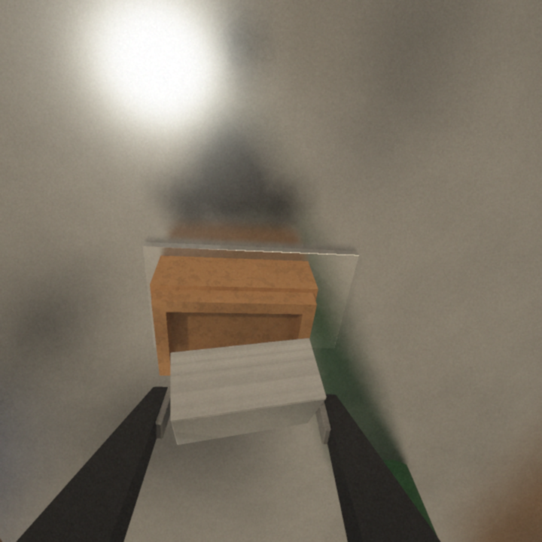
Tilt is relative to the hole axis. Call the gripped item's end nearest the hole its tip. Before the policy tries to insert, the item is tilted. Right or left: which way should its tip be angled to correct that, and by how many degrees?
Right, 7 degrees
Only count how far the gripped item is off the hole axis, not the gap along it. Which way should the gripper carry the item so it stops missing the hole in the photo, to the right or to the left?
It should carry it to the left.
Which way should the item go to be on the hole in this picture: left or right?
left
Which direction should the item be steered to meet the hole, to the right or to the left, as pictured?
It should be steered to the left.
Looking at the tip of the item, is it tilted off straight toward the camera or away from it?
Toward
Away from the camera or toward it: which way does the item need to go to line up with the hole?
toward
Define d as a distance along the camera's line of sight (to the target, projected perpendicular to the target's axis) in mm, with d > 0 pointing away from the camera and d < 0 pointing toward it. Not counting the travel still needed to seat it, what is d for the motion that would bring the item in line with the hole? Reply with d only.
-1
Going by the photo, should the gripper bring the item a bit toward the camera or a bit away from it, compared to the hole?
A bit toward the camera, 1 mm.
